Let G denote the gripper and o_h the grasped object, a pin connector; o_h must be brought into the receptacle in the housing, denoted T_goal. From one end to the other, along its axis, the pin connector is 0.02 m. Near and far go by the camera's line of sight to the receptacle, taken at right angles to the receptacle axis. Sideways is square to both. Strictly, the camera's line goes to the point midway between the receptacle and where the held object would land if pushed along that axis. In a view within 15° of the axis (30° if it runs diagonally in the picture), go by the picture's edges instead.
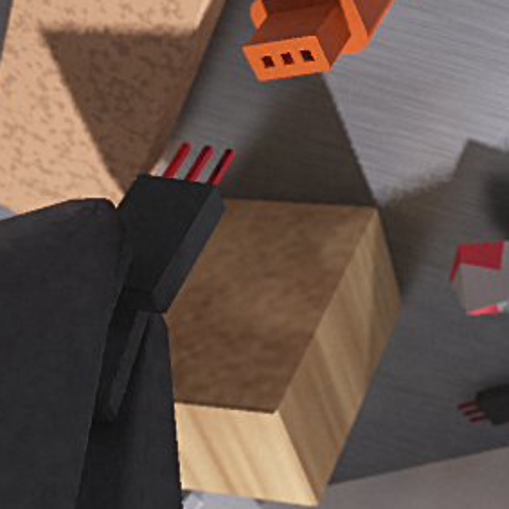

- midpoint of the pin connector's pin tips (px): (209, 148)
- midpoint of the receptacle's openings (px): (286, 58)
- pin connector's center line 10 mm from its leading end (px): (166, 217)
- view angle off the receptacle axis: 41°
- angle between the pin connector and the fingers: 16°
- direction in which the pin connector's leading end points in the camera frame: [0.26, -0.78, 0.57]
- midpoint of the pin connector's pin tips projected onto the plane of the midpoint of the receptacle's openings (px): (259, 76)
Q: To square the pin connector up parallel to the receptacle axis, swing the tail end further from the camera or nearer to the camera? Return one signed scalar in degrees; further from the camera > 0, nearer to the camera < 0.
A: -7
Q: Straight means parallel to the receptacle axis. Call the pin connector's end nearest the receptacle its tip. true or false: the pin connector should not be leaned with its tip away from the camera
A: false
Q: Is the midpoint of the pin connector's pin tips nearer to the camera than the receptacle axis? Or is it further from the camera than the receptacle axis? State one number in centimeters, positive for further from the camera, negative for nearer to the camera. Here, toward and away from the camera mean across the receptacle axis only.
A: 0.5
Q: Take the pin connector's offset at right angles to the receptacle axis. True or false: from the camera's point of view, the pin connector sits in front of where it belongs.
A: False
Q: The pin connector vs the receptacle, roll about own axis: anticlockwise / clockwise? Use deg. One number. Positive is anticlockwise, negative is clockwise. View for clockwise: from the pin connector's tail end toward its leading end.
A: -14
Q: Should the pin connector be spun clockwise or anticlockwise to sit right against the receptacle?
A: anticlockwise
